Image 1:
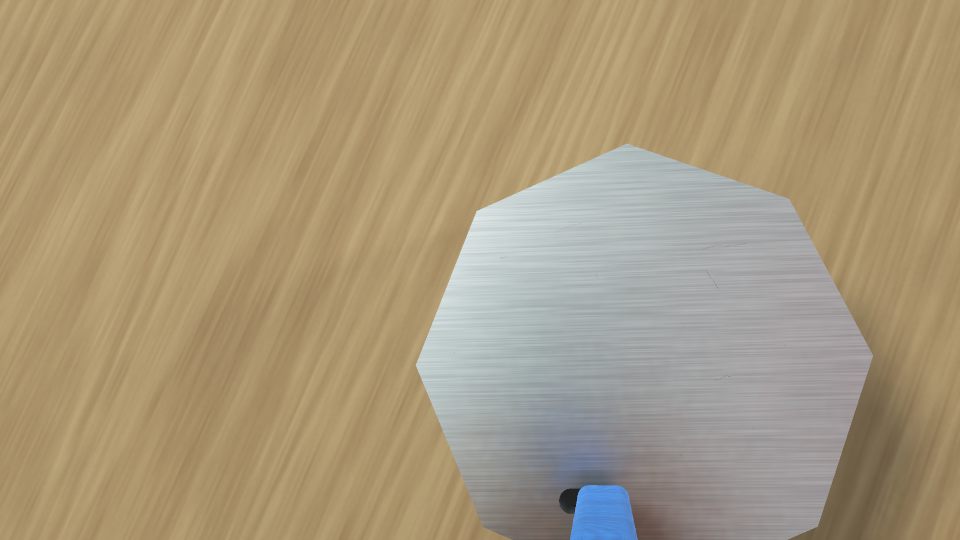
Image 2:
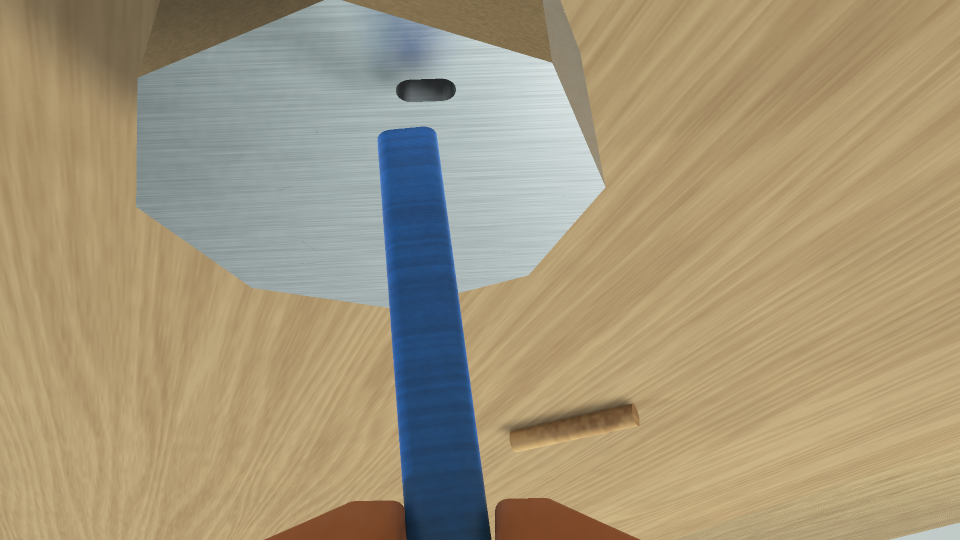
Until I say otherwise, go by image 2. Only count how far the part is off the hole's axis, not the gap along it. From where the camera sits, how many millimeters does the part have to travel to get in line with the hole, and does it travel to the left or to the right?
2.6 mm, to the right

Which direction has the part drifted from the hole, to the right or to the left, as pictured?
It has drifted to the left.

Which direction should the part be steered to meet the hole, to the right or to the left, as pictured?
It should be steered to the right.

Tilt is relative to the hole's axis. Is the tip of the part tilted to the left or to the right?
The tip is tilted to the left.

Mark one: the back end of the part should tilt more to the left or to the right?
left

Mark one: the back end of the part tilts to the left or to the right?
right

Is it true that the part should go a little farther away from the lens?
No

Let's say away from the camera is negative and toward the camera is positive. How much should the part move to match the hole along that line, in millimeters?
+1.9 mm

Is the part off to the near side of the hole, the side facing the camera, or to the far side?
far
